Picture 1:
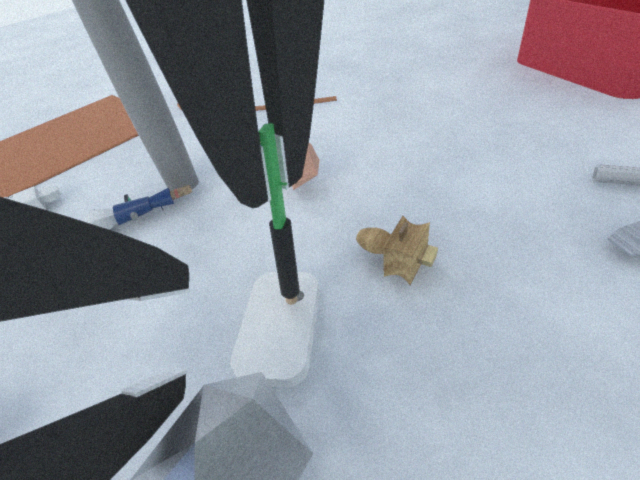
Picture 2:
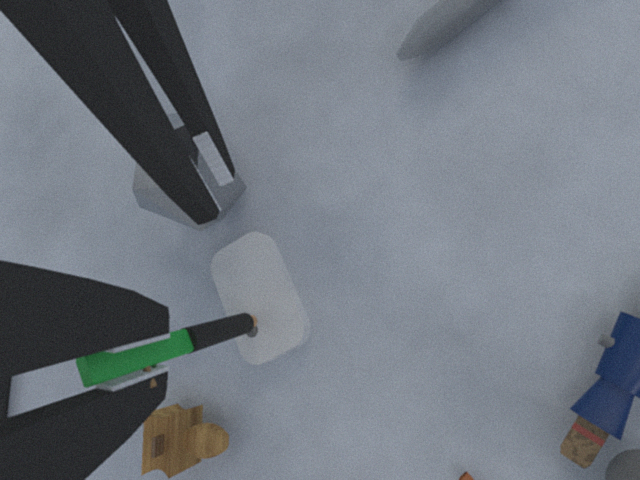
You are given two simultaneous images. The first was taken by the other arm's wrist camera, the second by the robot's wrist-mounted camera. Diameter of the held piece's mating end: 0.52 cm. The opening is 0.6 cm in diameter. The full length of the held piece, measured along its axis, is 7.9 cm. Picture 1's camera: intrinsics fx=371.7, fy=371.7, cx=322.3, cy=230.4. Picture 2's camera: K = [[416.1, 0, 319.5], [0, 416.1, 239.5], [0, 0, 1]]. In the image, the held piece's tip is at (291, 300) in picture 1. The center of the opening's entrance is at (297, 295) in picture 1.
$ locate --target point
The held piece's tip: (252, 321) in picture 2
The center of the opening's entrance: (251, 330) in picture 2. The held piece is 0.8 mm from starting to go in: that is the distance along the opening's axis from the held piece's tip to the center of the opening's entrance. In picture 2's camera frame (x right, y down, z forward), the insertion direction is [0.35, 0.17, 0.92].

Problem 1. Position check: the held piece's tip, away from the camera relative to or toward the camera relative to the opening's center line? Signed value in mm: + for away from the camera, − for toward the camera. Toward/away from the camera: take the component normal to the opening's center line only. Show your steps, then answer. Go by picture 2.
Picture 2: tip at (252, 321), opening at (251, 330)
Picture 1: tip at (291, 300), opening at (297, 295)
Let g be the gap along the axis, d the offset away from picture 2's camera, and s the offset downward in picture 2
s ≈ -3.8 mm
In picture 2 it looks -0.2 mm out along the axis: 0.49 g + 0.87 d + 0.02 s = -0.2
In picture 1 it looks -1.1 mm out along the axis: 0.62 g - 0.57 d + 0.54 s = -1.1
Solving: g = 0.9 mm, d = -0.7 mm
=> -0.7
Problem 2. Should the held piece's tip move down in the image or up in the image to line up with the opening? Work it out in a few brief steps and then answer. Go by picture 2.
Tip at (252, 321), opening at (251, 330)
Gap along the axis ≈ 0.8 mm
Pushed straight in, it lands at (253, 321)
Its miss has a component of 9.3 px up in the image
Scale that way ≈ 2.46 px/mm
Offset = 9.3 / 2.46 = 3.8 mm
=> down
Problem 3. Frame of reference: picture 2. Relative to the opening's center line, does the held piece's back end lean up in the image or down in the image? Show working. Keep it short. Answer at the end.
Tip at (252, 321)
50 mm back along its center line: (169, 345)
If it were straight, that would be at (169, 321)
The difference has a component of 24.0 px down in the image
At about 3.4 px/mm, that's 24.0 / 3.4 = 7.1 mm
Its back end leans asin(7.1 / 50) = 8° that way, so its tip points up in the image
=> down
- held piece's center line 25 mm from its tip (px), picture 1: (285, 257)
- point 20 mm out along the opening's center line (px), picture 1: (289, 266)
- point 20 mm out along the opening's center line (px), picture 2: (224, 331)
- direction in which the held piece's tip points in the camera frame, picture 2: [0.34, 0.03, 0.94]
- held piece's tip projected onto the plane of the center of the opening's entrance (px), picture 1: (291, 301)
